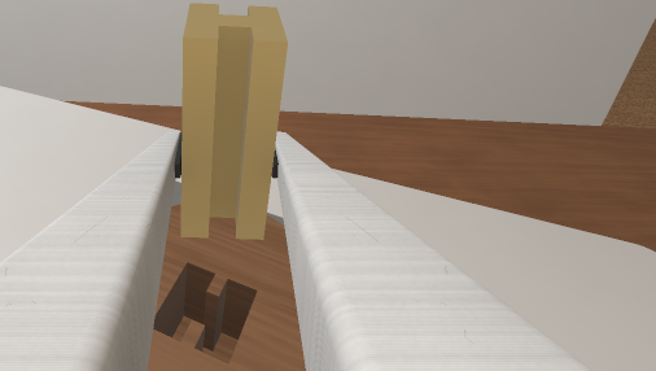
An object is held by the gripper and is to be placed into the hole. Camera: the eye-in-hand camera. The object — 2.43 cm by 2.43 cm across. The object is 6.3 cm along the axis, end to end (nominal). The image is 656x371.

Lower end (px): (222, 207)
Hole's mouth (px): (205, 307)
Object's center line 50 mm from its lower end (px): (231, 67)
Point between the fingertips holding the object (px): (226, 137)
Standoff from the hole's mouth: 37.1 mm
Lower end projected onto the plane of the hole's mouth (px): (214, 289)
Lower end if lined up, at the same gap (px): (213, 224)
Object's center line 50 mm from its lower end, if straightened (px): (236, 65)
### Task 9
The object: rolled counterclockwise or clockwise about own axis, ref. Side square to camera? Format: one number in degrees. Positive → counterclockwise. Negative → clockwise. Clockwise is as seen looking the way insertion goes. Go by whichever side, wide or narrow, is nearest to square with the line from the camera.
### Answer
3
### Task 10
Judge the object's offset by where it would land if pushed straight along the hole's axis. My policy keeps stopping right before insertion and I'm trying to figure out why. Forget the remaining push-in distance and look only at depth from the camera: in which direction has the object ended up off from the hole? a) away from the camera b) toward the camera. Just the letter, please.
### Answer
a
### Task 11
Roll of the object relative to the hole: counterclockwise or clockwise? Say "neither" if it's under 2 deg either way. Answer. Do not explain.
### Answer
Counterclockwise
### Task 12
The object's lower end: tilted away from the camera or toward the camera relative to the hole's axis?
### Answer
Away
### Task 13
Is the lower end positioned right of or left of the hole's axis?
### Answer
Right
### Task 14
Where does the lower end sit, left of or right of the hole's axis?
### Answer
Right
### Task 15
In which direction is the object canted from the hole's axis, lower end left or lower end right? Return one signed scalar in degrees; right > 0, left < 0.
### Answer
2
